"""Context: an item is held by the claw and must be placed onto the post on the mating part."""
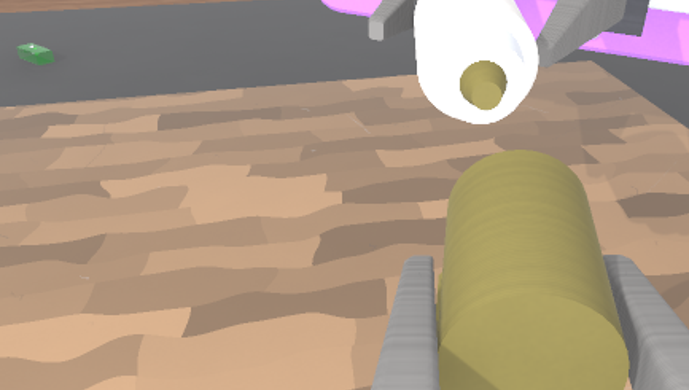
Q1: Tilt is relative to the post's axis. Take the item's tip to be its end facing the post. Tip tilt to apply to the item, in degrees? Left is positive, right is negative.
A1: +5.4°
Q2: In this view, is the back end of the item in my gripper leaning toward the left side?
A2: Yes
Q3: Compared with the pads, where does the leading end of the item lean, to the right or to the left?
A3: right
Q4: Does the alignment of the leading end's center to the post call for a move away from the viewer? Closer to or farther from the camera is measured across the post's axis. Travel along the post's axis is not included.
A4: no
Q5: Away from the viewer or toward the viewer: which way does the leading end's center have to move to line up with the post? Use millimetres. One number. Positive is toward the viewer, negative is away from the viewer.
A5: 11
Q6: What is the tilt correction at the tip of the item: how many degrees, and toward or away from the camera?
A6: 1.8° toward the camera
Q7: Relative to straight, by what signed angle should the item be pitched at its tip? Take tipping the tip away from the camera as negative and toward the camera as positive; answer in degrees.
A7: +1.8°
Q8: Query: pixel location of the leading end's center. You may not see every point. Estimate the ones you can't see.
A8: (517, 212)
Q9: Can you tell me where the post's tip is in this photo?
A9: (486, 96)
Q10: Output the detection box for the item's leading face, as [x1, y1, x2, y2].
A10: [447, 149, 588, 269]
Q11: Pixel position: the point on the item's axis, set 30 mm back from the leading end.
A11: (529, 354)
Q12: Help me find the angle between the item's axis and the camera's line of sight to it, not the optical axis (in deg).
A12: 30.6°
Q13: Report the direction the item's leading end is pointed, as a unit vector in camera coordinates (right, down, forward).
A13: [0.07, -0.51, 0.86]
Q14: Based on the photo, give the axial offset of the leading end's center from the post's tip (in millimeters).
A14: 18 mm
